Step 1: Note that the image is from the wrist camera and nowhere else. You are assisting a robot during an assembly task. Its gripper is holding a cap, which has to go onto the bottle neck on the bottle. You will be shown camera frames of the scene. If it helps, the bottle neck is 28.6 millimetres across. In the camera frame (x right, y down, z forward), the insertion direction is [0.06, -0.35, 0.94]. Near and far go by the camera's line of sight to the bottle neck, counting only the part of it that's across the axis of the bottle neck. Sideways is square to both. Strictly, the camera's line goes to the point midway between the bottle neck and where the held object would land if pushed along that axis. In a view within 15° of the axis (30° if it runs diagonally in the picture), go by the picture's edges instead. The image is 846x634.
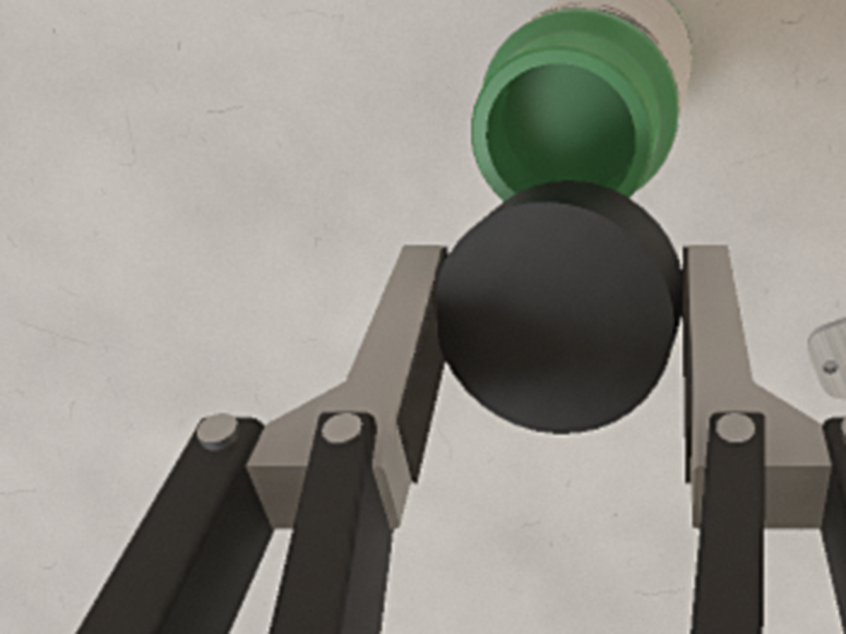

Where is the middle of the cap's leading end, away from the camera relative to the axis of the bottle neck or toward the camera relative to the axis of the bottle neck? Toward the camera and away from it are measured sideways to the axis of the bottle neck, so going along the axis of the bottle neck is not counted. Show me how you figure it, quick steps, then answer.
Leading end at (574, 289), bottle neck at (560, 139)
Gap along the axis ≈ 6.4 mm
Pushed straight on, it lands at (579, 274)
Its miss has a component of 113.0 px away from the camera
Scale that way ≈ 5.93 px/mm
Offset = 113.0 / 5.93 = 19.1 mm
So: Away
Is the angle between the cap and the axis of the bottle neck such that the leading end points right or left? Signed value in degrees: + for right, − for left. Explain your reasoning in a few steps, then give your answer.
Leading end at (574, 289)
10 mm back along its center line: (560, 310)
If it were straight, that would be at (564, 315)
The difference has a component of 6.0 px left
At about 6.8 px/mm, that's 6.0 / 6.8 = 0.9 mm
Its rear end leans asin(0.9 / 10) = 5° that way, so its leading end points right
So: 5
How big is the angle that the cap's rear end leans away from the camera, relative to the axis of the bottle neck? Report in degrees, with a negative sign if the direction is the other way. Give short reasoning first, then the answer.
If it were straight, the cap would be seen about 24° from end-on
It's seen about 22° from end-on
Its rear end leans 24 - 22 = 2° toward the camera, so its leading end points away from the camera
So: -2
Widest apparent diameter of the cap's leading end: 224 px
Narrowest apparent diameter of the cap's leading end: 206 px
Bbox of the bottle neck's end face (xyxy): [473, 50, 648, 223]
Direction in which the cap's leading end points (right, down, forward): [0.12, -0.28, 0.95]
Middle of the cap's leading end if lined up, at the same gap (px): (554, 149)
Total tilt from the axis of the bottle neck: 5°
